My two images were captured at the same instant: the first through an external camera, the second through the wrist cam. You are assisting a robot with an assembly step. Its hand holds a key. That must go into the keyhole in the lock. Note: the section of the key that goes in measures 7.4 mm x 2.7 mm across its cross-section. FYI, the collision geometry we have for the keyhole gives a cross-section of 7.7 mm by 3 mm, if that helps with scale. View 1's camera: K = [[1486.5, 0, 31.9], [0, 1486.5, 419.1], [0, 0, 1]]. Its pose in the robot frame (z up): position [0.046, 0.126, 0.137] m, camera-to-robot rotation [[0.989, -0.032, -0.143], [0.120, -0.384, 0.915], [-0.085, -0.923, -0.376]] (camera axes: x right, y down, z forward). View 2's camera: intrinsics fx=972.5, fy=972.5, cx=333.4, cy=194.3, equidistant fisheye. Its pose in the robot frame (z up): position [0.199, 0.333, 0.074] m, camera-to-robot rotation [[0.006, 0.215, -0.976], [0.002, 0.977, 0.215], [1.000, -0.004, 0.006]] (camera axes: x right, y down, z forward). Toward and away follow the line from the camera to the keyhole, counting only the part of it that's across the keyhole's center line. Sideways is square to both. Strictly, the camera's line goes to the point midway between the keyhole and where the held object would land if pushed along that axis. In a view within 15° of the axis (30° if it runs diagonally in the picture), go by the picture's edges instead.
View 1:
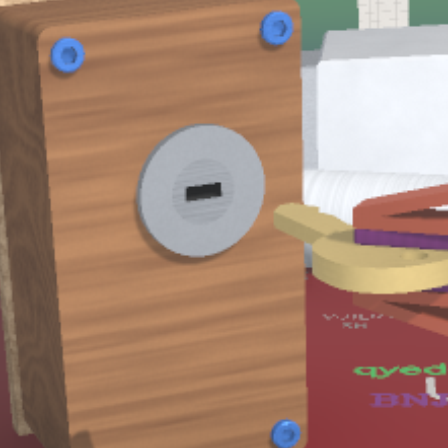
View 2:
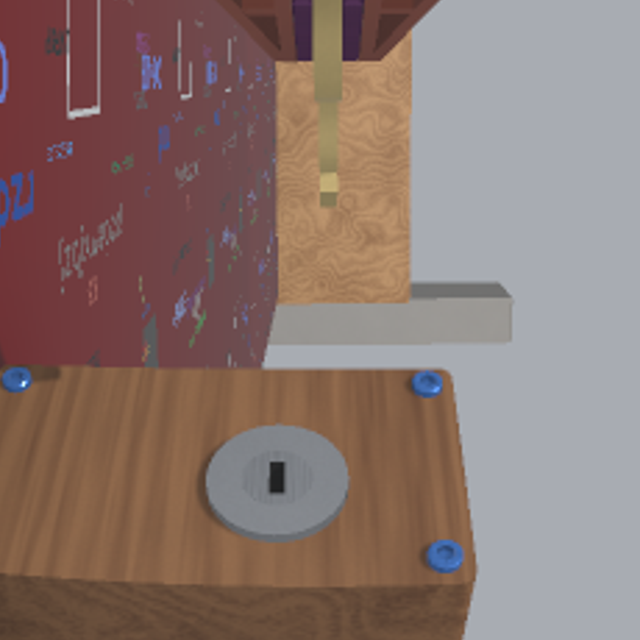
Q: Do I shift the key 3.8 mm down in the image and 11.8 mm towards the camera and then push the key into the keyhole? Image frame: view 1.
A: Not yet. That move goes the wrong way. Swing the key's rear end 2.9° towards the camera, pivoting on its leading end. Move the key 3.8 mm down in the image and 11.8 mm away from the camera. Then slide it straight in.
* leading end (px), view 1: (285, 212)
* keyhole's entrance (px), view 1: (203, 191)
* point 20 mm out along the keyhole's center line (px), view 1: (242, 213)
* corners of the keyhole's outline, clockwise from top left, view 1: (185, 187), (221, 181), (221, 196), (185, 201)
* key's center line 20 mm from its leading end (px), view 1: (348, 239)
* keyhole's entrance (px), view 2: (277, 477)
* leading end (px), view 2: (328, 202)
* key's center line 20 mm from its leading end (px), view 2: (328, 92)
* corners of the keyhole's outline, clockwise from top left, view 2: (270, 461), (285, 461), (284, 493), (268, 493)
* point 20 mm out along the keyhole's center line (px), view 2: (272, 405)
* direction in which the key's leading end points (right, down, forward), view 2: [0.00, 0.79, 0.62]
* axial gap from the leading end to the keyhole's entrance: 57.3 mm
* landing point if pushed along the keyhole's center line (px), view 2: (329, 446)
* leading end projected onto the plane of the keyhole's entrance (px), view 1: (165, 149)
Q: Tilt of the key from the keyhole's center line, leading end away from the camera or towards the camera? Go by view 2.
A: away
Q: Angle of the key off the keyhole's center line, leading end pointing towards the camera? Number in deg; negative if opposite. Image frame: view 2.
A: -3.5
